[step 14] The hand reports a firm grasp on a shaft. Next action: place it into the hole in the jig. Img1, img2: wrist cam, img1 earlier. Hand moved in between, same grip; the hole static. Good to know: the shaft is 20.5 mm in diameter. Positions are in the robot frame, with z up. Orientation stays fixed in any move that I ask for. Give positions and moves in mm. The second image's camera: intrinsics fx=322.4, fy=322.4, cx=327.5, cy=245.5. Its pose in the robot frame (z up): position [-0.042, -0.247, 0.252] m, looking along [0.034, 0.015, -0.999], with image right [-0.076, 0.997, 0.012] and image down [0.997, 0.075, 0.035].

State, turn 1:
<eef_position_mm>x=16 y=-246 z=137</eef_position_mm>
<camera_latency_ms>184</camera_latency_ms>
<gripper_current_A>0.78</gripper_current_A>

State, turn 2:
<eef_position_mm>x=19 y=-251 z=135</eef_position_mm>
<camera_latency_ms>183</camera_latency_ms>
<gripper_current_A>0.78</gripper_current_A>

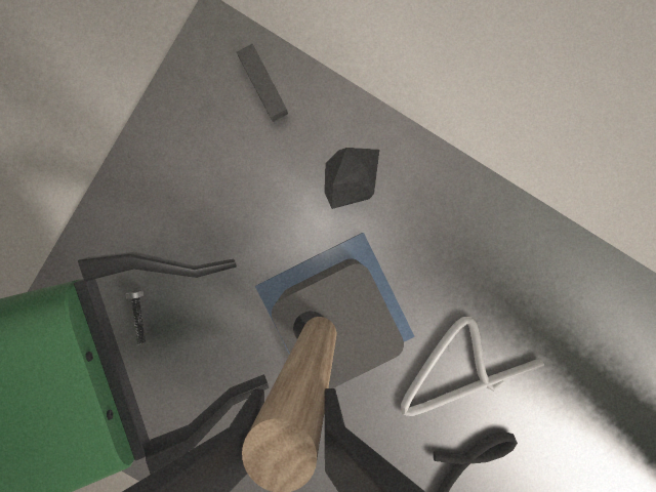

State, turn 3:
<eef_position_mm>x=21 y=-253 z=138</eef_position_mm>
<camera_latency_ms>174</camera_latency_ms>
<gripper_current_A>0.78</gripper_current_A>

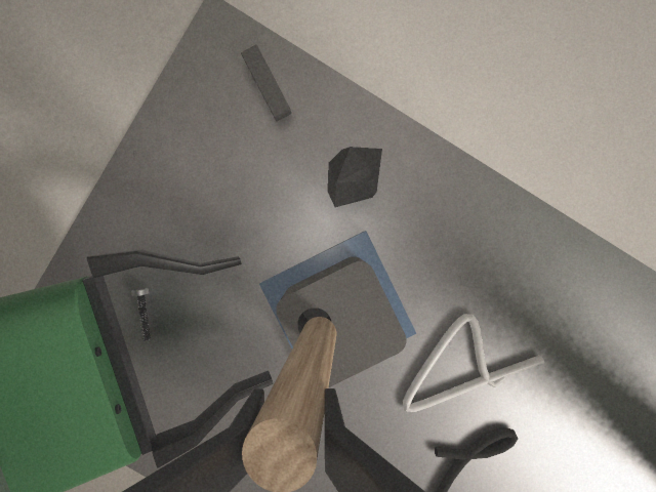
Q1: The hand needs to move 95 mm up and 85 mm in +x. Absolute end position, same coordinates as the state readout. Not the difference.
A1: x=106 y=-253 z=233
